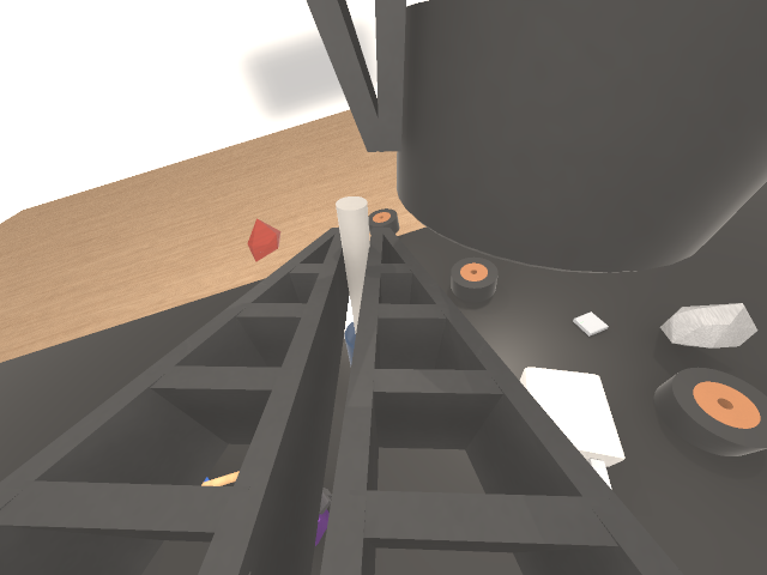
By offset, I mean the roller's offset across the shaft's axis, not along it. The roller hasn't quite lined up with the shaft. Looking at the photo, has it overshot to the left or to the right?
It has overshot to the right.
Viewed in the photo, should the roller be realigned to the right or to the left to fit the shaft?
Left
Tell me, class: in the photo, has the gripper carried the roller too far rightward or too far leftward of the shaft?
It has carried it too far rightward.
